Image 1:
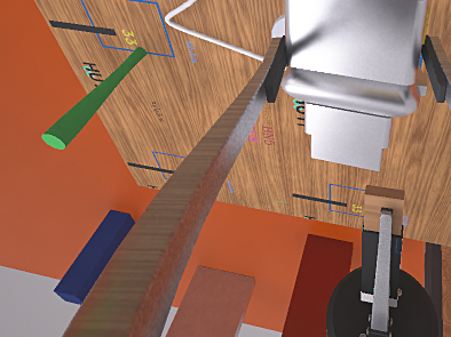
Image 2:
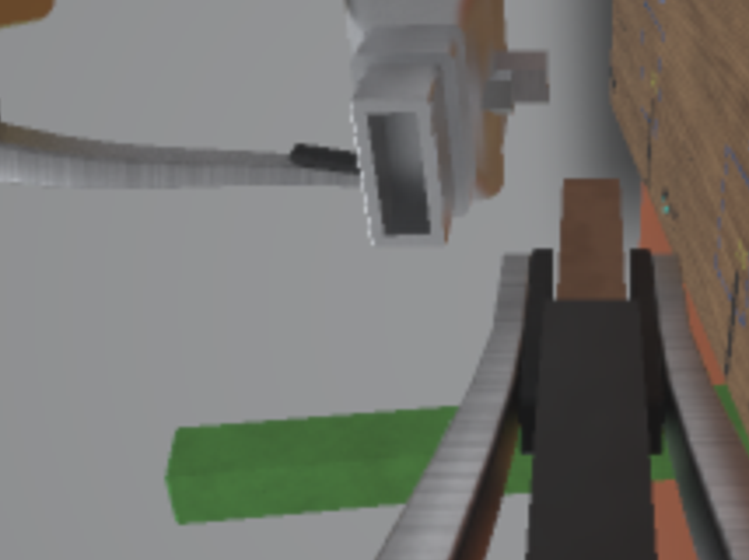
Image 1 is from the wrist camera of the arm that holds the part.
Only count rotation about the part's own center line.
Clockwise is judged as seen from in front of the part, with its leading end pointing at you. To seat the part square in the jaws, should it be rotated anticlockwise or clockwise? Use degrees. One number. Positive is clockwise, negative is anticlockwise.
12
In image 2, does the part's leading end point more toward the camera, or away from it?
Toward
